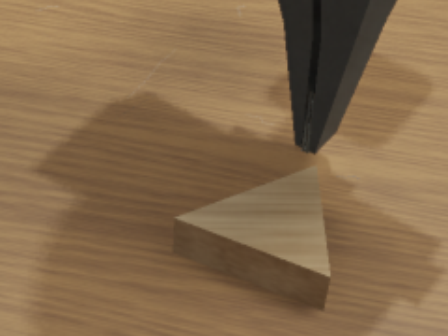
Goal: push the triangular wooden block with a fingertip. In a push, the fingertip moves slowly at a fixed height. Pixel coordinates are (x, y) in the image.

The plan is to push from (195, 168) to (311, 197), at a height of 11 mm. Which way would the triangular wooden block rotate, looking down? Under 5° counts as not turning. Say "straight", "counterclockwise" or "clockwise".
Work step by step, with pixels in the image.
In the image, it goes mostly right.
The center of mass is at (271, 236). Projected to the push's height, it's at (271, 231).
The push's line passes above the center of mass.
Pushing right, above the center of mass, turns it clockwise.
Answer: clockwise
